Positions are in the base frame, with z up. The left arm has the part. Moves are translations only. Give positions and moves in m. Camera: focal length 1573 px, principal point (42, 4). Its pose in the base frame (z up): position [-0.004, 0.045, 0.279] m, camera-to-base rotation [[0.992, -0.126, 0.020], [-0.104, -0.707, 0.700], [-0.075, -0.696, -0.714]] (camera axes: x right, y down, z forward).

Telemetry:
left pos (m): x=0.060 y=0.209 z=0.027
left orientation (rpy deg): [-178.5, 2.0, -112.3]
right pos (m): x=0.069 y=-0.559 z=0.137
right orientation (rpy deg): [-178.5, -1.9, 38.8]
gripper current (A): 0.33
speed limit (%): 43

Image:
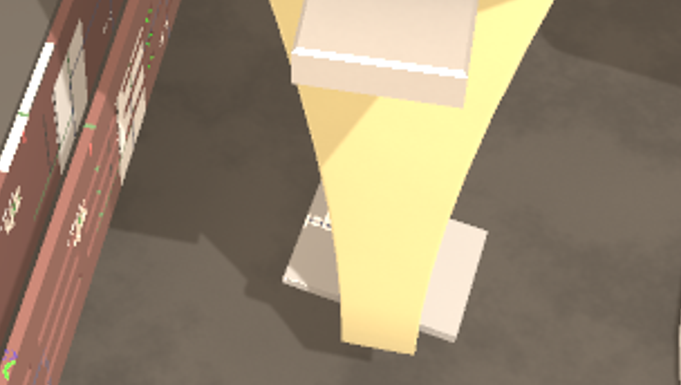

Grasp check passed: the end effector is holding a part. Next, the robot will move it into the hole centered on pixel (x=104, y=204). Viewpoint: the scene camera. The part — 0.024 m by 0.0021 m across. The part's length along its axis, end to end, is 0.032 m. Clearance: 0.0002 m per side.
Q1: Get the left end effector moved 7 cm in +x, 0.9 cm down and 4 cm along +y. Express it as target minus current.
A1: x=0.070 y=0.040 z=-0.009
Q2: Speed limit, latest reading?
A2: 43%
